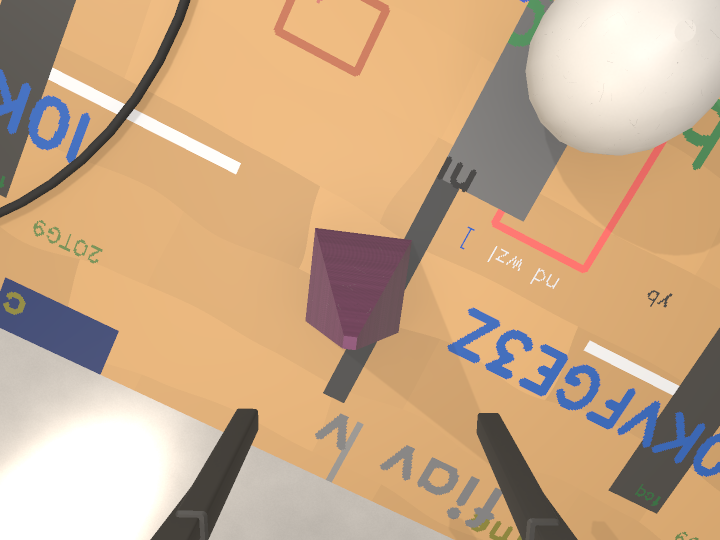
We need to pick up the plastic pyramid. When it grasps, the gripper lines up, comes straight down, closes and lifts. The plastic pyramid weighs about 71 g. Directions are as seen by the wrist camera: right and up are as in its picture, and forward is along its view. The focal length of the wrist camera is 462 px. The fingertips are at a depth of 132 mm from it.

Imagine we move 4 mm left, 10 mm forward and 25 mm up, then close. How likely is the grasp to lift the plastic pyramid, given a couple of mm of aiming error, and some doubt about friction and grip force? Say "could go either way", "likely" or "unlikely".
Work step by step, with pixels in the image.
Open fingertips: [254, 328] and [456, 331]
Their height above the table: 93 mm
Way in: clear.
Between the pads: nothing. They close 1 mm short of it.
Answer: unlikely

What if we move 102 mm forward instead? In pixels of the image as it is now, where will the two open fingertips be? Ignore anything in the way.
[302, 354] and [425, 356]

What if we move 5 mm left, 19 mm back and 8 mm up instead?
[220, 410] and [475, 415]

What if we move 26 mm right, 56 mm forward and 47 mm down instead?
[353, 491] and [506, 494]

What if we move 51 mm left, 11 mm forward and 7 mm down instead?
[102, 431] and [302, 435]

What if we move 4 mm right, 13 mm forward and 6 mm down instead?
[282, 424] and [480, 427]

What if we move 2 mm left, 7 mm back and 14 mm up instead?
[245, 376] and [475, 380]
